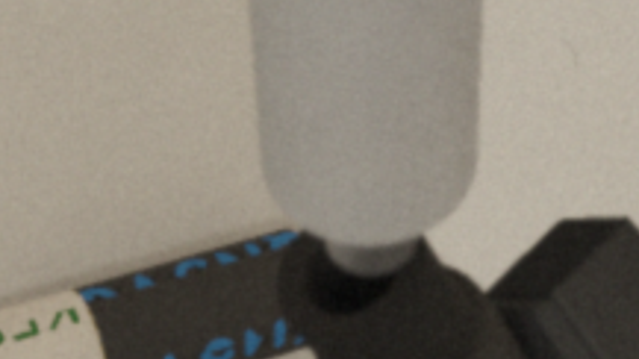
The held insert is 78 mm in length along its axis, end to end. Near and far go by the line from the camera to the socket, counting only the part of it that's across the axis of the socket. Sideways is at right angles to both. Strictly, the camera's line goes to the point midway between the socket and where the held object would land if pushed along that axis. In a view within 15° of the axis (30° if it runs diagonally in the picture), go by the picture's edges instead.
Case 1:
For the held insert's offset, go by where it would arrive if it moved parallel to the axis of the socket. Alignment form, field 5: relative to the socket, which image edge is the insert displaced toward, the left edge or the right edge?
Right edge
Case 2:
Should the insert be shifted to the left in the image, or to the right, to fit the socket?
It should be shifted to the left.
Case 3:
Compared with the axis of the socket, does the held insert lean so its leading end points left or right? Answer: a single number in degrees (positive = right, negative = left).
-18
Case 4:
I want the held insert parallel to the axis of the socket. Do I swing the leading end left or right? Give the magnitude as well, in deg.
18° right
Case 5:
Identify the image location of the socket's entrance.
(350, 268)
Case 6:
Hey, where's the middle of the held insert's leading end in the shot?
(371, 238)
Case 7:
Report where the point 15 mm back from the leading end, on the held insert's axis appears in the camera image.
(368, 112)
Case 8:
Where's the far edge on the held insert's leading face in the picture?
(350, 205)
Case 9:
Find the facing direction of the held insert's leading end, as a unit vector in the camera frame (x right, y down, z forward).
[0.00, 0.70, 0.72]
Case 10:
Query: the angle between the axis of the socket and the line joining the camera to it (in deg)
39
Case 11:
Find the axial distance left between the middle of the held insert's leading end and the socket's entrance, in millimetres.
3
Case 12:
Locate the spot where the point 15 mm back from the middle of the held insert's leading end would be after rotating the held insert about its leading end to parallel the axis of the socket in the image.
(292, 122)
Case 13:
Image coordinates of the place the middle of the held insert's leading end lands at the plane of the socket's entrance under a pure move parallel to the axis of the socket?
(385, 260)
